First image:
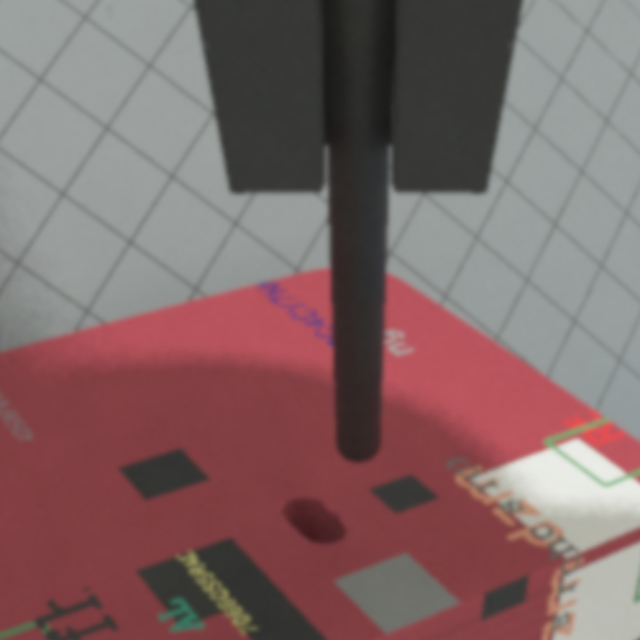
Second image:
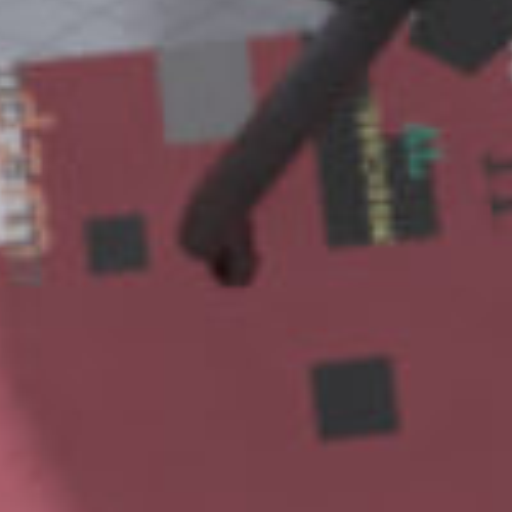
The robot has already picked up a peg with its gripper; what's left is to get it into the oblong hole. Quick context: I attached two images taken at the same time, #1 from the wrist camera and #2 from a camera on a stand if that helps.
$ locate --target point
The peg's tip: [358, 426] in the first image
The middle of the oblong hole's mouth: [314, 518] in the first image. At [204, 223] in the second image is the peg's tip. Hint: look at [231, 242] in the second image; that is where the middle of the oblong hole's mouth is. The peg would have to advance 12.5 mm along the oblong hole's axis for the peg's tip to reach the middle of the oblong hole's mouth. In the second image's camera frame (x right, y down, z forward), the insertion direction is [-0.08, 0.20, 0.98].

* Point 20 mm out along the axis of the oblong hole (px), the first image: [317, 369]
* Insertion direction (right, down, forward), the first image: [-0.04, 0.82, 0.57]
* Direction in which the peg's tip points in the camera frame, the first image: [0.00, 0.43, 0.90]
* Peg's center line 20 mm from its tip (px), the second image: [278, 130]
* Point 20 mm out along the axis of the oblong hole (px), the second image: [258, 237]
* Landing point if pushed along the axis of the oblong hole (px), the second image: [188, 227]
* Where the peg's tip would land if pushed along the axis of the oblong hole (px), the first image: [354, 516]
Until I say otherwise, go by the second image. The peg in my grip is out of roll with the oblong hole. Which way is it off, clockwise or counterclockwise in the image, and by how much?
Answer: Clockwise, by 33°.
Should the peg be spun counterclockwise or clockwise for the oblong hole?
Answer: Counterclockwise
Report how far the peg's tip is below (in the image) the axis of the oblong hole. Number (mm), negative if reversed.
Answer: -1.6
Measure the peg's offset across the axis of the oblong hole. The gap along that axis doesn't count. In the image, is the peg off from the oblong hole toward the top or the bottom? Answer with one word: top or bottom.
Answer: top
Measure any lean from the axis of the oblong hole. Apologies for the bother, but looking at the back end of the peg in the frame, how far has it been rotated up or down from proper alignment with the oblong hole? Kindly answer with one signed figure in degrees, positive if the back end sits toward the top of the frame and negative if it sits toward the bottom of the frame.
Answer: +25°
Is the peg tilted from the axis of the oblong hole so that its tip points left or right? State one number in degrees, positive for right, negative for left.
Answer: -15
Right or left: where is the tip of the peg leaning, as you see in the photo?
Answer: left
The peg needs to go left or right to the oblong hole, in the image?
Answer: Right
